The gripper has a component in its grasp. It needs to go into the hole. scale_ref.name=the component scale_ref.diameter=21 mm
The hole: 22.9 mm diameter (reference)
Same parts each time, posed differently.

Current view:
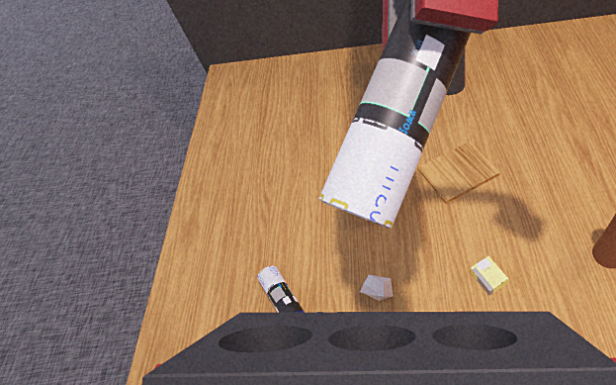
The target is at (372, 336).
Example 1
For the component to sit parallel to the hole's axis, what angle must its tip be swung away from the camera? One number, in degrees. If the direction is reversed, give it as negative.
+3

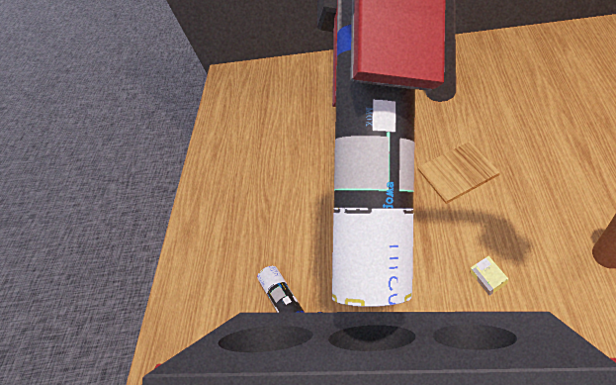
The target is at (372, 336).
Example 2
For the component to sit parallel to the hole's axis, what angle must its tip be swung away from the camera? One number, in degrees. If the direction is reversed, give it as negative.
0

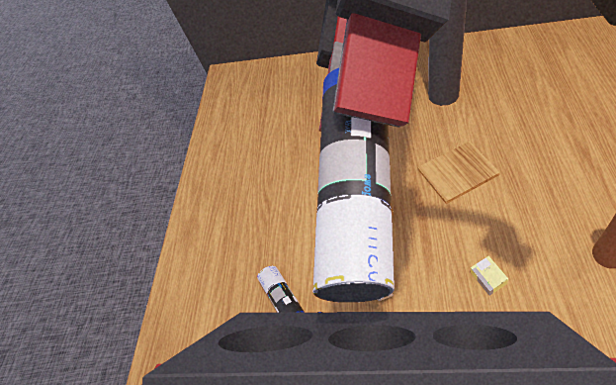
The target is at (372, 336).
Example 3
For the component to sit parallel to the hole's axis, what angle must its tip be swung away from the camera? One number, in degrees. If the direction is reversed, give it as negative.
+27

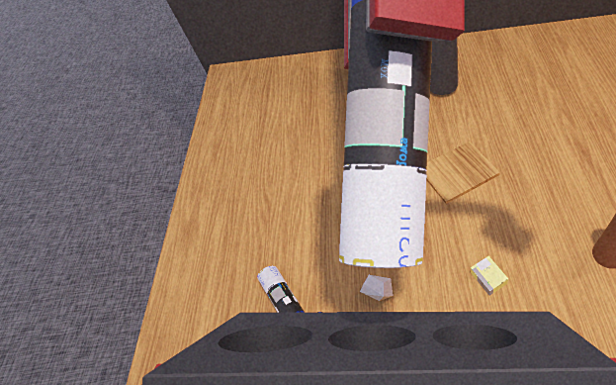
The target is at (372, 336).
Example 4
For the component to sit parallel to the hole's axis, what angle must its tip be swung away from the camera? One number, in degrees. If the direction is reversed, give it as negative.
0

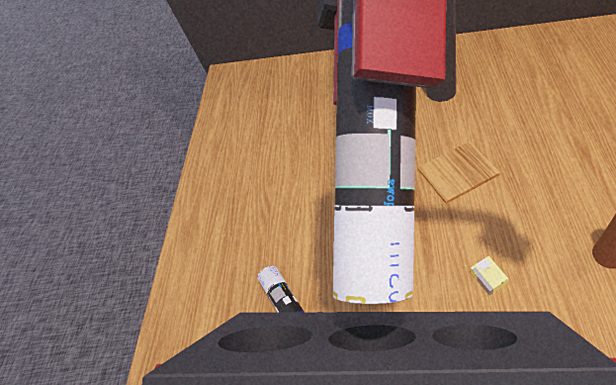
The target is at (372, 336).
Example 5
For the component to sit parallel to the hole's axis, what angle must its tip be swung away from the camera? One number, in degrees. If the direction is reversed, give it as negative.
0

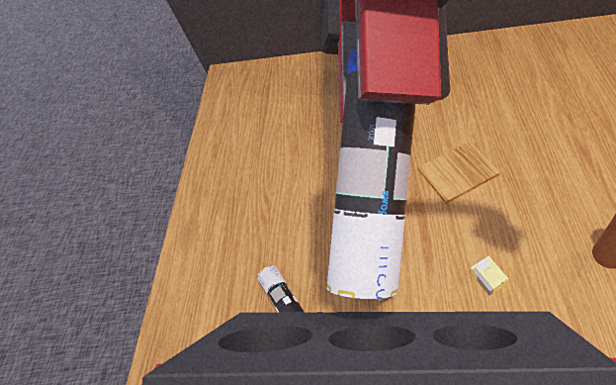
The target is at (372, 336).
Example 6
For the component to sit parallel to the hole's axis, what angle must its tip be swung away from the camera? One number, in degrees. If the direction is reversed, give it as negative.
-2

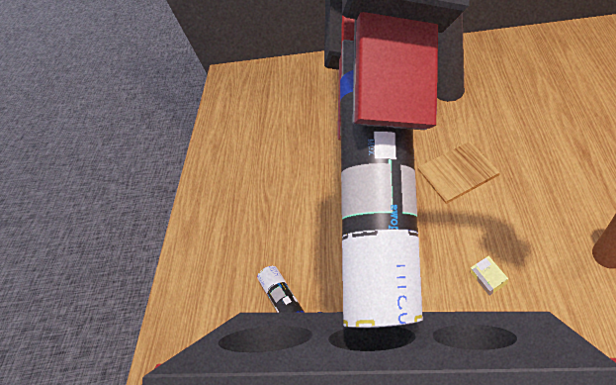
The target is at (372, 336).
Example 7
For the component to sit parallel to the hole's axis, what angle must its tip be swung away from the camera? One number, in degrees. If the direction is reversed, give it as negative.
+11

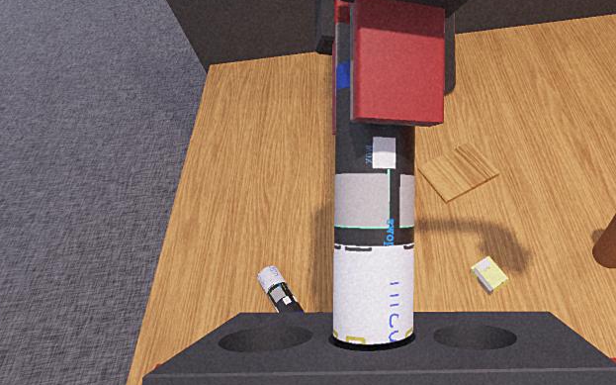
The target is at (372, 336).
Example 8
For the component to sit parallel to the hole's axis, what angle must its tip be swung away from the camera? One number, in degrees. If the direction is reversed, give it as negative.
0
